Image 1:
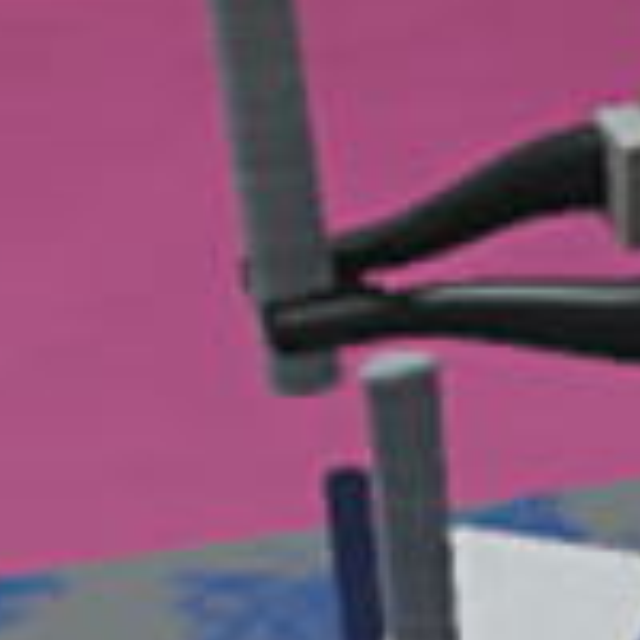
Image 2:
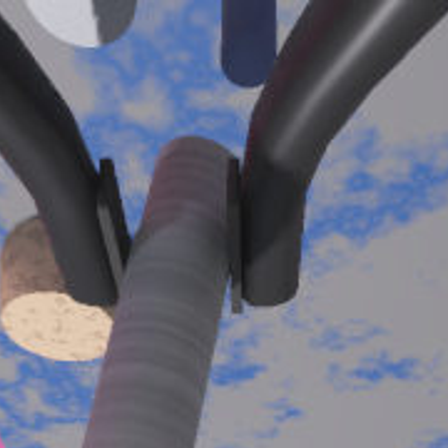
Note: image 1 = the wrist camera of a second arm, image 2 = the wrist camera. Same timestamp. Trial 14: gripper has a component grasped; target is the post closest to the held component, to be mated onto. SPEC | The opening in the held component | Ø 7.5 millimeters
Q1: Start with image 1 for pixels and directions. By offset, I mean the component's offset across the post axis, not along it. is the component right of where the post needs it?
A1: no
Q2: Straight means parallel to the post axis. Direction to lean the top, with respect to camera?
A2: Toward the camera.
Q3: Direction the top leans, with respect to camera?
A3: Away from the camera.
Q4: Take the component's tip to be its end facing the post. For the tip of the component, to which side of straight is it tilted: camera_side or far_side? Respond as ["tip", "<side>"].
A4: ["tip", "camera_side"]
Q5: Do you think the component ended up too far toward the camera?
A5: No
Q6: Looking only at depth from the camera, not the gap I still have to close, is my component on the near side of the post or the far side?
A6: It's on the far side.
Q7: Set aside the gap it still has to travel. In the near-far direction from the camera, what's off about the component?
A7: It's too far from the camera.
